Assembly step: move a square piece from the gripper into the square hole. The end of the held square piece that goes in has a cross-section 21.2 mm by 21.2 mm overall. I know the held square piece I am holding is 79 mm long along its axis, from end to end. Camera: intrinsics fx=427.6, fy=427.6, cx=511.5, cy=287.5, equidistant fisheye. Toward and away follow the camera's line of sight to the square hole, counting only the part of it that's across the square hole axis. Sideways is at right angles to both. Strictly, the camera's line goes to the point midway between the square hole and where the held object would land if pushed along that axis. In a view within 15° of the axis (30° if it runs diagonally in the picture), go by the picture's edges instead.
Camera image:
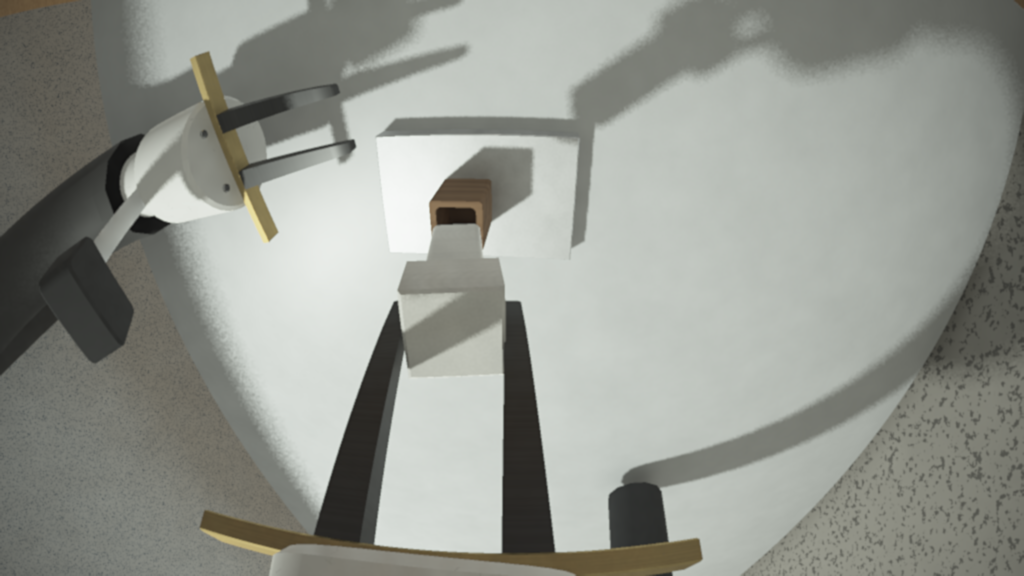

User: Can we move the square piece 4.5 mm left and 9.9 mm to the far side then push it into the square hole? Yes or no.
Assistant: No. Tilt the square piece's rear end 6 deg left and 12 deg to the far side, pivoting on its tip. Then make that move, and push it straight in.
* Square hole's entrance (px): (456, 226)
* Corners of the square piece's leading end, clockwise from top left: (432, 225), (479, 223), (480, 268), (435, 269)
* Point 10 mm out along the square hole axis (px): (452, 234)
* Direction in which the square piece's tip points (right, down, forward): [-0.11, -0.41, 0.91]
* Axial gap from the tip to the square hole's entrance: 37.7 mm
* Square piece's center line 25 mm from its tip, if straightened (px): (445, 275)
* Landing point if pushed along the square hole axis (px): (470, 214)
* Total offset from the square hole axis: 10.9 mm
